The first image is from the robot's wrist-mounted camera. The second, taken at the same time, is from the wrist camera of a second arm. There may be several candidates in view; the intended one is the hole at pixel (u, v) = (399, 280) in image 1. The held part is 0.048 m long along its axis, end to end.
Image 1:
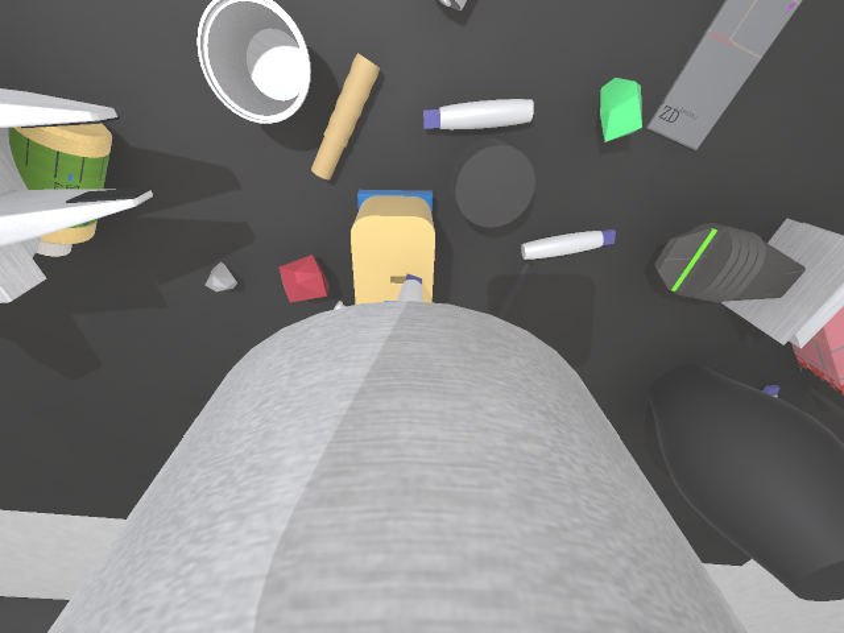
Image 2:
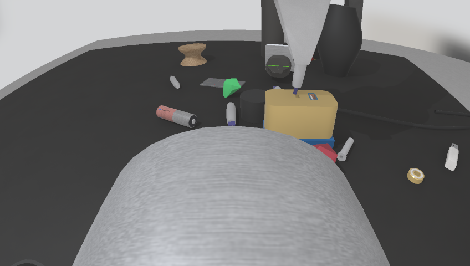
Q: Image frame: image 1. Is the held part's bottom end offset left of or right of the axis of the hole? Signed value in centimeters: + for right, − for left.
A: 0.64
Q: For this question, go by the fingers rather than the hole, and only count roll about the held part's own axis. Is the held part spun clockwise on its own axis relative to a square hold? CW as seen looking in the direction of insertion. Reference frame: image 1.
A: Yes
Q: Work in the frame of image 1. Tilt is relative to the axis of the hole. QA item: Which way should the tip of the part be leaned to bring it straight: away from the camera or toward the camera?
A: The tip should be leaned 6° away from the camera.
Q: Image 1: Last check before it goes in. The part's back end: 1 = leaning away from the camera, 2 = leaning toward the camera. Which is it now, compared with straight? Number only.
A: 1
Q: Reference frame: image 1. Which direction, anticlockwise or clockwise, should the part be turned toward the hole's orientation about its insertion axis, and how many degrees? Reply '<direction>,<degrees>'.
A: anticlockwise,18
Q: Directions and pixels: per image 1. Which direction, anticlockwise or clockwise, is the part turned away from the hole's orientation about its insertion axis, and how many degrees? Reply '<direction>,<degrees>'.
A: clockwise,18
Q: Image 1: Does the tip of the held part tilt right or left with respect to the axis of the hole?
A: Right
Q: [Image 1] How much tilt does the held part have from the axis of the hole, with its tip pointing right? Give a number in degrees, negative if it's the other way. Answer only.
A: 6
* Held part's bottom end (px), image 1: (413, 278)
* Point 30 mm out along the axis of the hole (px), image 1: (397, 316)
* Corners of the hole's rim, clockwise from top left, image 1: (391, 276), (407, 276), (407, 283), (391, 283)
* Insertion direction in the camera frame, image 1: [-0.01, -0.53, 0.85]
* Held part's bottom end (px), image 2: (295, 92)
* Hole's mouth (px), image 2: (297, 96)
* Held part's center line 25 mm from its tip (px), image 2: (300, 67)
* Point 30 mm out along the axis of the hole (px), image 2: (299, 64)
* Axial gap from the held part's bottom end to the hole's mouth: 0.05 cm
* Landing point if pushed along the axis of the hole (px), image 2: (295, 93)
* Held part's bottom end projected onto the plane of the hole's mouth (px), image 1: (413, 278)
